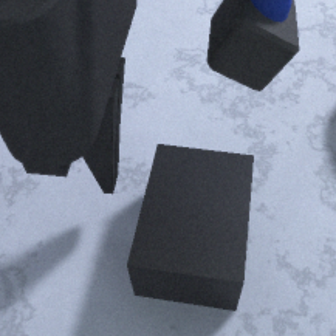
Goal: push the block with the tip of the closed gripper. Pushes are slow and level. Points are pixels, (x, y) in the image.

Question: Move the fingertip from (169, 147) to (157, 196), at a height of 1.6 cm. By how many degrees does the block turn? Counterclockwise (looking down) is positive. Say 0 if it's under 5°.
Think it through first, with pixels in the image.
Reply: In the image, it goes mostly down.
The center of mass is at (195, 224).
The push's line passes left of the center of mass.
Pushing down, left of the center of mass, turns it counterclockwise.
Answer: 20
